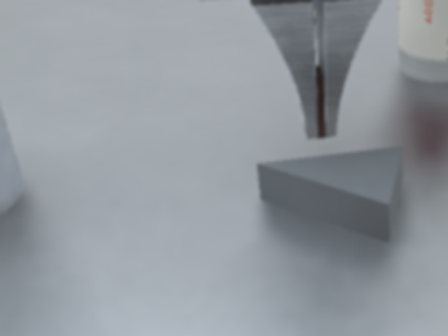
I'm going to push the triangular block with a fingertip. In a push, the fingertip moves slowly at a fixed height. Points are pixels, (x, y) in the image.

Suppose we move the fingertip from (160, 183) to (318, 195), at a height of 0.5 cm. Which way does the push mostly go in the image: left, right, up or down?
right

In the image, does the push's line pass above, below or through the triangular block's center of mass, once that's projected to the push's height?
Through it

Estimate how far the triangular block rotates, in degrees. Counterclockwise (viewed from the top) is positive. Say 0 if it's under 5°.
0
